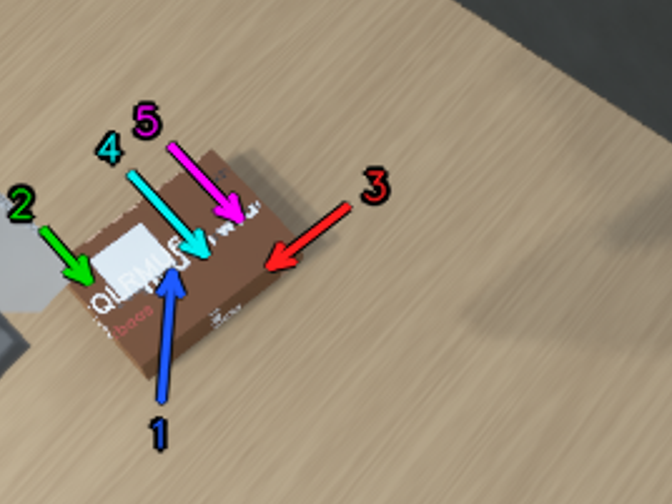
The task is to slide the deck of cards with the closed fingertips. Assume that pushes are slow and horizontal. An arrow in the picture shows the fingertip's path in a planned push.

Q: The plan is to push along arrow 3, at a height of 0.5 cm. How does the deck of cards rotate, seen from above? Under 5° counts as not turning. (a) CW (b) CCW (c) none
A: a
